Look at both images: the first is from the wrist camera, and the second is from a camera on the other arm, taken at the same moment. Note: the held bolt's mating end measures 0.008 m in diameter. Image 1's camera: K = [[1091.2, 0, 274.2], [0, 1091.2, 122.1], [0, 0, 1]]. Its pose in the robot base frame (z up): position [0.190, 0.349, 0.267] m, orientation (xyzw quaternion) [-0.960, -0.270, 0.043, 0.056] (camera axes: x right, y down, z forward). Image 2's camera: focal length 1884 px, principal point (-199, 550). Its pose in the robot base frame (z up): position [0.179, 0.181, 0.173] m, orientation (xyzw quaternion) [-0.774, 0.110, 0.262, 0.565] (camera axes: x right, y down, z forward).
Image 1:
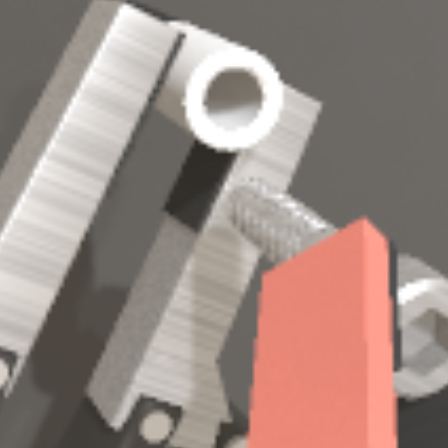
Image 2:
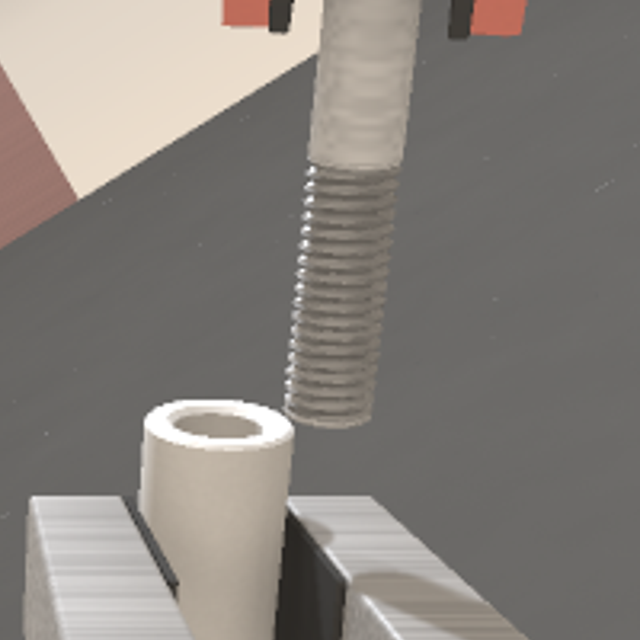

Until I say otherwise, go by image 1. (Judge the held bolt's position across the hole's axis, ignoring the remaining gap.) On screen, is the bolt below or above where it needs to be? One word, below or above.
below
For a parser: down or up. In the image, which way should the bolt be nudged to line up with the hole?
up
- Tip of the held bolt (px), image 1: (251, 205)
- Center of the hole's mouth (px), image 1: (235, 101)
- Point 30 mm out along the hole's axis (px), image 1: (329, 154)
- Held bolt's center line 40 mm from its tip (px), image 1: (393, 315)
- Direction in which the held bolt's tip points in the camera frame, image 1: [-0.38, -0.21, 0.90]
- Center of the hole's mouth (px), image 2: (219, 421)
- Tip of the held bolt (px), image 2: (326, 414)
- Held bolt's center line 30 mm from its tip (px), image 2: (363, 76)
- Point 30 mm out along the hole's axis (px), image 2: (246, 108)
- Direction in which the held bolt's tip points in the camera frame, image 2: [0.01, 0.92, 0.39]
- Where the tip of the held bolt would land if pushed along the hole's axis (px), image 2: (321, 462)
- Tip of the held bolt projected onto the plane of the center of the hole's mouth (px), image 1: (239, 195)
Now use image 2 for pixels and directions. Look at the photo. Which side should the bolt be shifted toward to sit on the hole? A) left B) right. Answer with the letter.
A
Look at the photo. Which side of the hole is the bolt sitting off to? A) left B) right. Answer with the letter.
B
